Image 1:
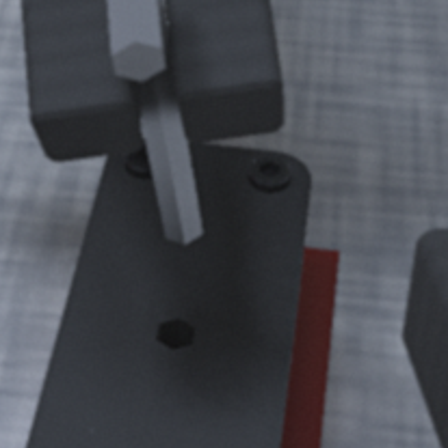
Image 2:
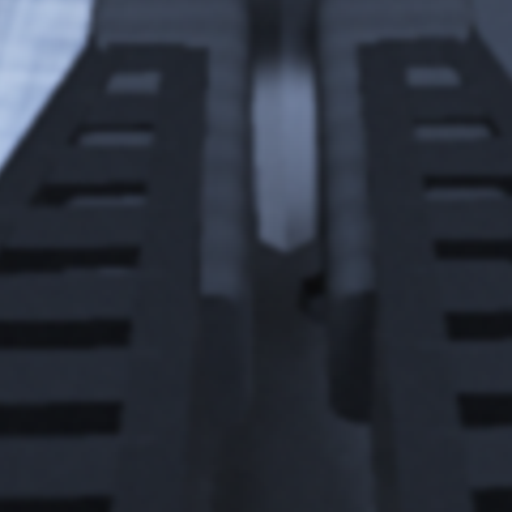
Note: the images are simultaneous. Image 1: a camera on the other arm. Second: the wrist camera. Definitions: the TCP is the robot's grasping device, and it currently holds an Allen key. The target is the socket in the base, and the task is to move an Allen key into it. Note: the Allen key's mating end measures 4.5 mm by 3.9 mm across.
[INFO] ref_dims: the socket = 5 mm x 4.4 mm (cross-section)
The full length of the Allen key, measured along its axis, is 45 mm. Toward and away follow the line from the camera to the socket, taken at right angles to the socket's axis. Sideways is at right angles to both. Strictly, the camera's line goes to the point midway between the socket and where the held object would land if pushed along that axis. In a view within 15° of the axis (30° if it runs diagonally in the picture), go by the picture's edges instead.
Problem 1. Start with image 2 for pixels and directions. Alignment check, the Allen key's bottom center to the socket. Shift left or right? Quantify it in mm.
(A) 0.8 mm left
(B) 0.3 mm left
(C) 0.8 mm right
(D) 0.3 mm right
C
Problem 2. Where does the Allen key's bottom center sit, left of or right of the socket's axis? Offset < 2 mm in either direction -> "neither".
neither
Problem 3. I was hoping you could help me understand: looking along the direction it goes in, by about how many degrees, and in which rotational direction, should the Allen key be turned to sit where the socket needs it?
13° clockwise
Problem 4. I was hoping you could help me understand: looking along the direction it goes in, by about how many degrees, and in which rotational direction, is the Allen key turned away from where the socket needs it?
13° counterclockwise
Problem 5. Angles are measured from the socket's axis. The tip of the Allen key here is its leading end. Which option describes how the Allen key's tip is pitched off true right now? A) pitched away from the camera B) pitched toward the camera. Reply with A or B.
B
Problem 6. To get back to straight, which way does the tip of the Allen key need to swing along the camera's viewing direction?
Away from the camera
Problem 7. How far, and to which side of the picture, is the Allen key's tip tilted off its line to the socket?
10° to the left
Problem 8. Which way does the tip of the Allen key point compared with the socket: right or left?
Left
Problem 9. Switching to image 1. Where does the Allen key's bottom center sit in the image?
(183, 229)
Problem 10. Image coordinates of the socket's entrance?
(175, 333)
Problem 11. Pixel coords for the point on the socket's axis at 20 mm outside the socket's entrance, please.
(177, 215)
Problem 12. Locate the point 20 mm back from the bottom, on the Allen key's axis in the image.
(160, 109)
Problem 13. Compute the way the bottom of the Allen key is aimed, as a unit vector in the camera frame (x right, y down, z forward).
[0.18, 0.59, 0.78]
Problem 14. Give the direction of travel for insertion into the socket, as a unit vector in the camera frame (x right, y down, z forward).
[0.05, 0.70, 0.71]
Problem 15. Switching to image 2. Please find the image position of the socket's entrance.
(323, 296)
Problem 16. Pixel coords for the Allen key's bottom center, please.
(286, 226)
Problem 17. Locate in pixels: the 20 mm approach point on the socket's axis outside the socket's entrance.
(290, 210)
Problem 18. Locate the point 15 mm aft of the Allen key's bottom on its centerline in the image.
(284, 120)
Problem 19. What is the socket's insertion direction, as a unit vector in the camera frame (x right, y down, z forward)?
[0.15, 0.55, 0.82]
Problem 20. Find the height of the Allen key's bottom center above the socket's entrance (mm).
17.6
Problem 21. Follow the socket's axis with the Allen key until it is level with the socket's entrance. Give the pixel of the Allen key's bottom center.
(315, 300)
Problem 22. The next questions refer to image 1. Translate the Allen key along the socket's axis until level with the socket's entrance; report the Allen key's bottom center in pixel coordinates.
(181, 331)
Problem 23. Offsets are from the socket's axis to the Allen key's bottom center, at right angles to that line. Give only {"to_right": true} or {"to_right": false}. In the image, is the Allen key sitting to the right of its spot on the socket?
{"to_right": true}
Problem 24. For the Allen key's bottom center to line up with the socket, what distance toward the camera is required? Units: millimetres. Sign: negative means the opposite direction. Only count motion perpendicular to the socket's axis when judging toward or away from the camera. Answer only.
0.3
